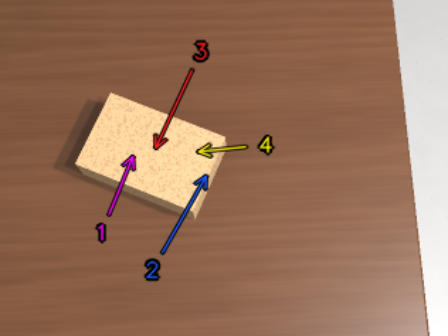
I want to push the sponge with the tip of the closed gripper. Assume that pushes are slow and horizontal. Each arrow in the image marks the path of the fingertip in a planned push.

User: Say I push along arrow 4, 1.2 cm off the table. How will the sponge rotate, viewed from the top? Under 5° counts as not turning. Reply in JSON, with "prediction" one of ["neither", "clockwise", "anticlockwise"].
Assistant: {"prediction": "neither"}
